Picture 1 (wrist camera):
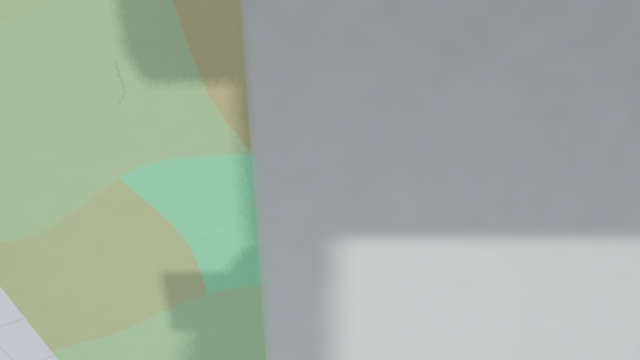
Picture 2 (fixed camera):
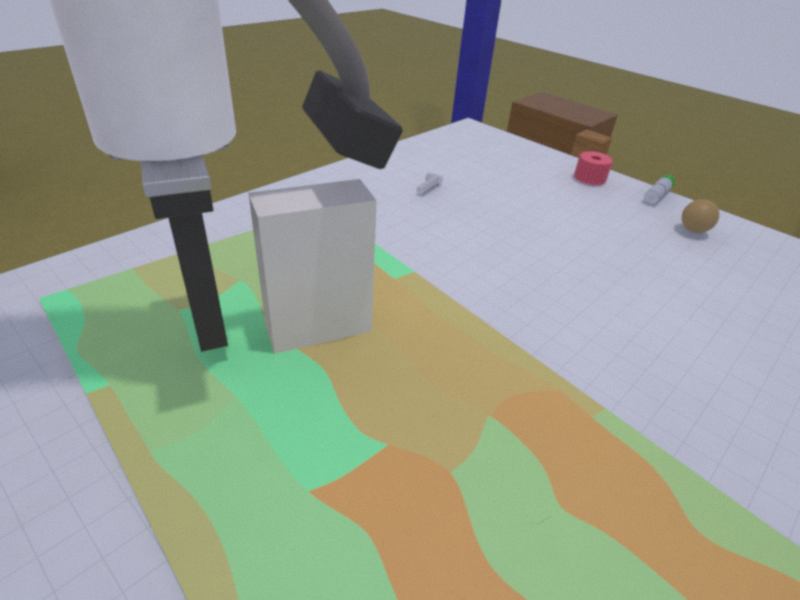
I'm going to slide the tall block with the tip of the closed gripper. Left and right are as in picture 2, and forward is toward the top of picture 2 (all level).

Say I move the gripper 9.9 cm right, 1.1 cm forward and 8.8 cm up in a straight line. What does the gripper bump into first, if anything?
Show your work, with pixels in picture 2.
Path of the gripper's tip: (212, 337) to (386, 204)
Height above the table: 1.2 cm to 10.0 cm
After 3.6 cm, a finger hits the tall block at (256, 211).
Answer: The tall block
